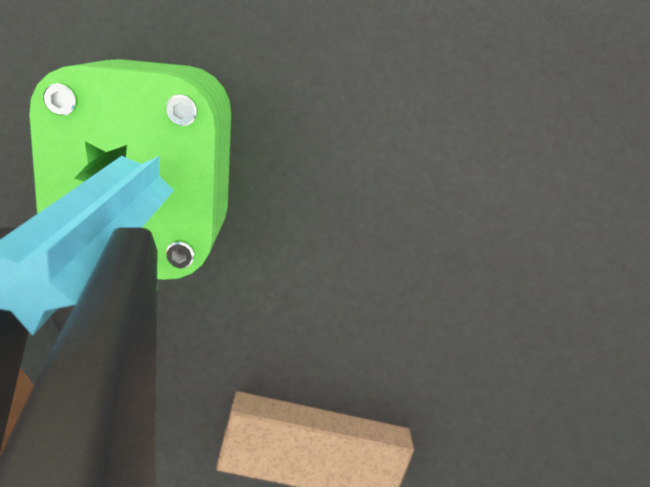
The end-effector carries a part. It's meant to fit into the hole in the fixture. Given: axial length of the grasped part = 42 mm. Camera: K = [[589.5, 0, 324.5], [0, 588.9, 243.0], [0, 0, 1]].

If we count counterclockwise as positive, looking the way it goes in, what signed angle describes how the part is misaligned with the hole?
5.3°
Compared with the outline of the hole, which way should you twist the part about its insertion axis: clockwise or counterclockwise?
Twist it clockwise.
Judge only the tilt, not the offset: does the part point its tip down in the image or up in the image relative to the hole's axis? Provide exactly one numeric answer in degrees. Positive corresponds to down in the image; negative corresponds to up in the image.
-0.9
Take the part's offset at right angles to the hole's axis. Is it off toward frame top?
No
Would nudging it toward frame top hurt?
No
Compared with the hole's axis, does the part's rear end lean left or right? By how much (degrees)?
Left, 1.2°
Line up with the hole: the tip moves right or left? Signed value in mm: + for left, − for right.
7.4
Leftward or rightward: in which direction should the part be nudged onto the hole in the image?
Leftward
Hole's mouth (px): x=106, y=170
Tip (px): x=143, y=180
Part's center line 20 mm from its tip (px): x=100, y=219
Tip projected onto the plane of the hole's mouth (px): x=150, y=174
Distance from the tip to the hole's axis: 7.4 mm
